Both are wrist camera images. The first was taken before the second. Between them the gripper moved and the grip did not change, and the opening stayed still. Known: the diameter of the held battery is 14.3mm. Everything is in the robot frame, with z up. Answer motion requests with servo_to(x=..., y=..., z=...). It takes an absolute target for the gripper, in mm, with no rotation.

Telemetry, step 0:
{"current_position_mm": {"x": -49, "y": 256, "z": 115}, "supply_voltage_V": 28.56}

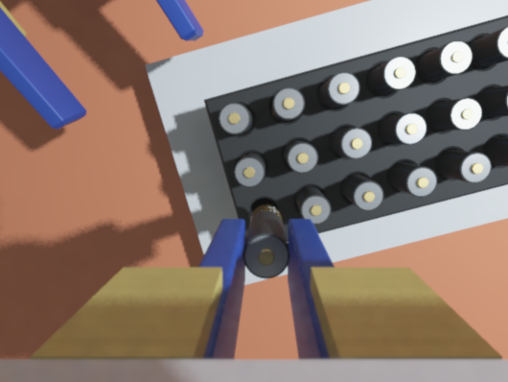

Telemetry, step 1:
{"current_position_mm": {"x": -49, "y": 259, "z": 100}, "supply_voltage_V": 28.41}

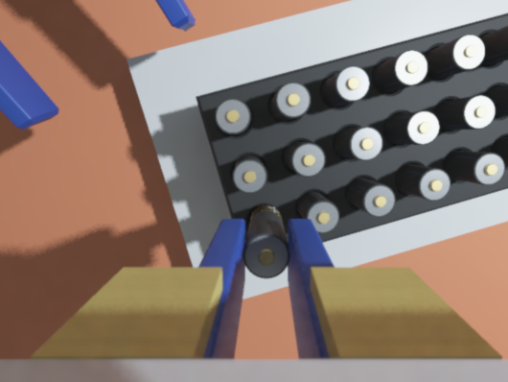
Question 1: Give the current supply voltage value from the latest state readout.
28.41 V

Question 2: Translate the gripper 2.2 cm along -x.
servo_to(x=-71, y=259, z=100)
